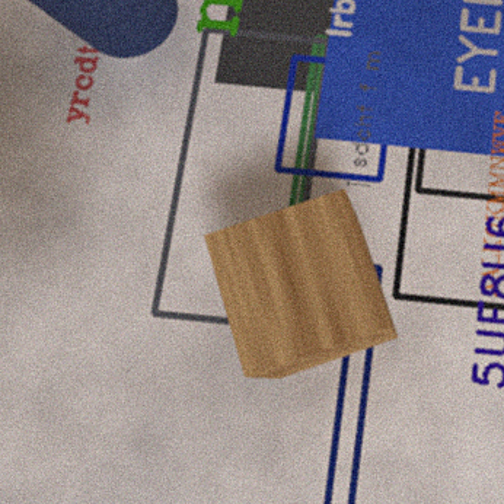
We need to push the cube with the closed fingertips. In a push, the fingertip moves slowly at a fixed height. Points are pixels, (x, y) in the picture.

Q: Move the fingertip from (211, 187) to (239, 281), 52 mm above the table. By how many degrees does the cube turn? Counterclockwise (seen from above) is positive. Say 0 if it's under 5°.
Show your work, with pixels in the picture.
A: In the picture, it goes mostly down.
The center of mass is at (309, 290). Projected to the push's height, it's at (299, 283).
The push's line passes left of the center of mass.
Pushing down, left of the center of mass, turns it counterclockwise.
Answer: 29
